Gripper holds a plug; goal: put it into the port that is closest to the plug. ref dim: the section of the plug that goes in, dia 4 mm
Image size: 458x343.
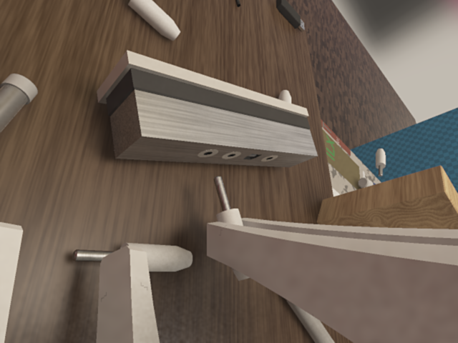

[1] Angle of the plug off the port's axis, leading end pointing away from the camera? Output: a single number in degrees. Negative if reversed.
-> 4
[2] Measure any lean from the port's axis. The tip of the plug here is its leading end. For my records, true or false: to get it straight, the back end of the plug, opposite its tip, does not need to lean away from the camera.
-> False
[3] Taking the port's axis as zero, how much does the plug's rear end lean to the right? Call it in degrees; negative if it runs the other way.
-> 4
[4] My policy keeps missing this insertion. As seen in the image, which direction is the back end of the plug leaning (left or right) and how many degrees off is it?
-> Right, 4 degrees
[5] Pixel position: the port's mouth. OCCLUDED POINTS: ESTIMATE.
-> [208, 153]
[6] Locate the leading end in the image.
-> [217, 177]
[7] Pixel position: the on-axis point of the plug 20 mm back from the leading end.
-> [228, 216]
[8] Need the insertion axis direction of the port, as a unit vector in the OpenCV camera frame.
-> [-0.21, -0.95, 0.24]
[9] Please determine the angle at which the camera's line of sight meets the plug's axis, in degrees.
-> 72°
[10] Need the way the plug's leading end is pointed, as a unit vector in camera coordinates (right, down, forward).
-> [-0.28, -0.91, 0.31]
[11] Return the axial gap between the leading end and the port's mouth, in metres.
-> 0.012 m
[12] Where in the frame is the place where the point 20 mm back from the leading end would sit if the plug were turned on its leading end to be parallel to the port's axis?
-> [225, 217]
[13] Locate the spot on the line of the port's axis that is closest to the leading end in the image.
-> [213, 177]
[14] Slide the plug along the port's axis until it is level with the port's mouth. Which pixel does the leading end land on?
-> [212, 153]
